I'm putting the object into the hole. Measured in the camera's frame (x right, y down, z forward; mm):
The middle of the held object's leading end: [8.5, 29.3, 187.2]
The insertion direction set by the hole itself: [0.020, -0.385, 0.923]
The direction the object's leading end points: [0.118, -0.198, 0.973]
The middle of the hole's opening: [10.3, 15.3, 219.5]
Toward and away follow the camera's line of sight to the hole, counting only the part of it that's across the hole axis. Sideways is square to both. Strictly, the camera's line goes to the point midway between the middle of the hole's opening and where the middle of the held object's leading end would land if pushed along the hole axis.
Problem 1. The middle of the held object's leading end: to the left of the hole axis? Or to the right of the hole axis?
left
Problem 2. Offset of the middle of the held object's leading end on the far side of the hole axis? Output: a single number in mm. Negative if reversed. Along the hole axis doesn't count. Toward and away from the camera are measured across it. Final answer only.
0
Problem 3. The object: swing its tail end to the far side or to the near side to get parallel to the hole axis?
far side
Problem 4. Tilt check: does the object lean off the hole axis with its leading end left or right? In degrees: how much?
right, 5 deg
